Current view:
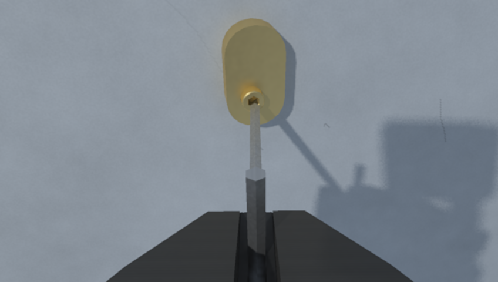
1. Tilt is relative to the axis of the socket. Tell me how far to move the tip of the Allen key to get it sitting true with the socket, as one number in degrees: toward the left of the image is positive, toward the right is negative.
9°

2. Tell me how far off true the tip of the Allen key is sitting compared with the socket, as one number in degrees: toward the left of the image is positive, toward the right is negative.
-9°

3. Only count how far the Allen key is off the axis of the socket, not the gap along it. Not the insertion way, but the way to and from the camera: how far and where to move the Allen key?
1 mm closer to the camera
